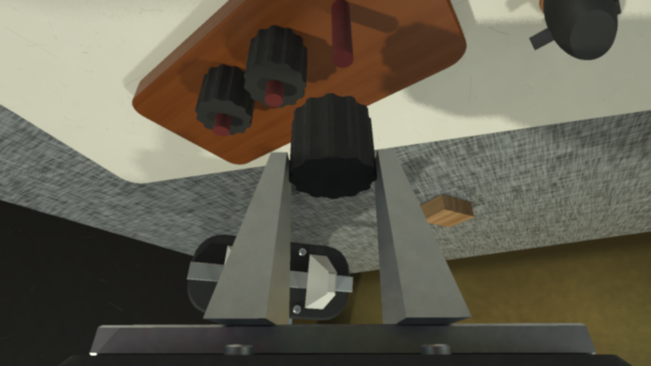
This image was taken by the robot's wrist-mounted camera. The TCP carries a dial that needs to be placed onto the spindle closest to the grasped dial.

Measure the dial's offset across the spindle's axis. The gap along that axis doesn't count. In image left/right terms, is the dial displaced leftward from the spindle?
Yes
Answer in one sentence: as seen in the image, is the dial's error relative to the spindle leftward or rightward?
Its error is leftward.
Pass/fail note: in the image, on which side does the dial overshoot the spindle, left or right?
Left
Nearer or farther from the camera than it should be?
farther
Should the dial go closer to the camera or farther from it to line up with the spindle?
Closer
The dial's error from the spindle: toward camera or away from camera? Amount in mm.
Away from camera, 6 mm.
